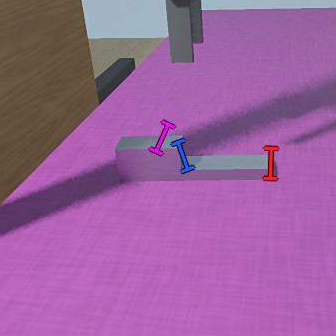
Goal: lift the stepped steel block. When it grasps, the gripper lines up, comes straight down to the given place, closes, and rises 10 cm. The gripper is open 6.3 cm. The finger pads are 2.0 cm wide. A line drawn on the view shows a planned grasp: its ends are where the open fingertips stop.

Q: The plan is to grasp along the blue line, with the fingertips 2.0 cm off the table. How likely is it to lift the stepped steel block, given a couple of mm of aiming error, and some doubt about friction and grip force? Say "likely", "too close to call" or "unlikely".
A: likely
